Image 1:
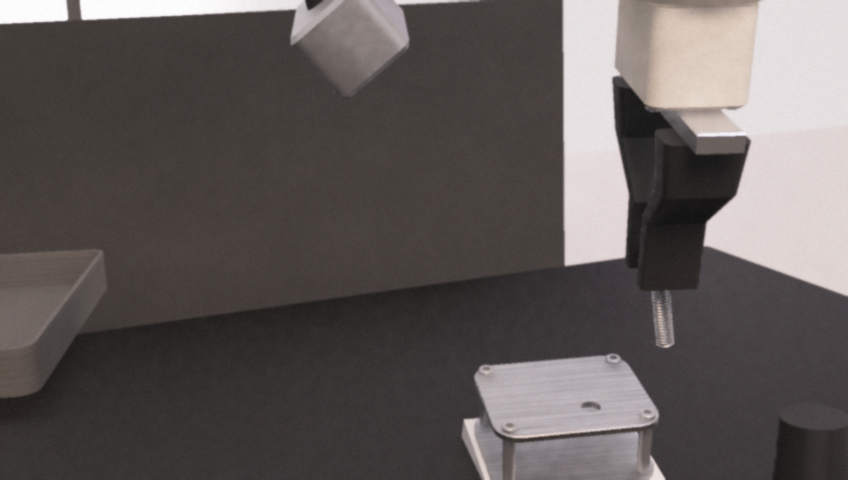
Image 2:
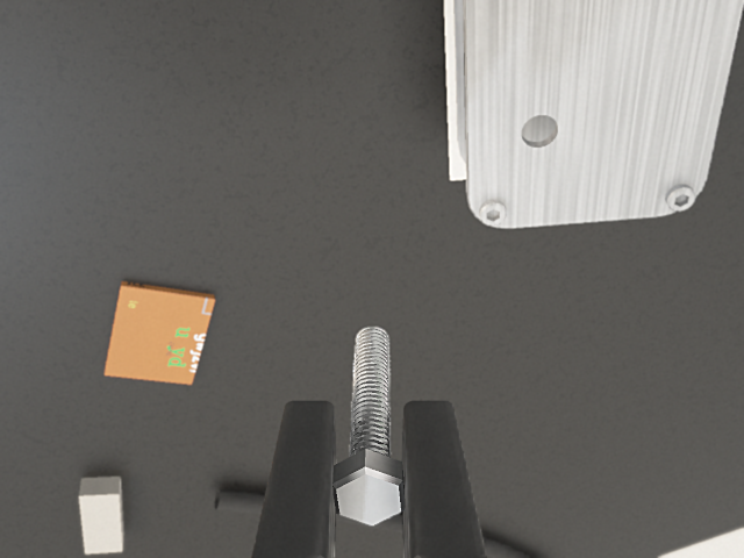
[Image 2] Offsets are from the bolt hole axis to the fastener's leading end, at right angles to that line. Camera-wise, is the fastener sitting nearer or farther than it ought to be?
farther

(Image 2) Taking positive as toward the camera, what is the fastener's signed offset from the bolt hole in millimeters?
-8 mm

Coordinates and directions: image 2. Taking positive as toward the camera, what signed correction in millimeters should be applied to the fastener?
+8 mm

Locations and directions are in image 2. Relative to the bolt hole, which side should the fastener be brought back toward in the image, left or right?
Right

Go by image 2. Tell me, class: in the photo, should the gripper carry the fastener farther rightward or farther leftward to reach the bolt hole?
It should carry it farther rightward.

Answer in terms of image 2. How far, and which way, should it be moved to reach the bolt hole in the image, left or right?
37 mm right

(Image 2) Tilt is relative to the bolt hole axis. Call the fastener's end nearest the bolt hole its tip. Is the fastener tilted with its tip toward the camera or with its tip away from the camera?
It's tilted 9.2° with its tip away from the camera.

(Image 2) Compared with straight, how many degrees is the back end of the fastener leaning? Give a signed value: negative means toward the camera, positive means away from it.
-9.2°

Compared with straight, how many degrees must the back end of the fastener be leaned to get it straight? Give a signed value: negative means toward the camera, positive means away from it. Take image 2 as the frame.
+9.2°
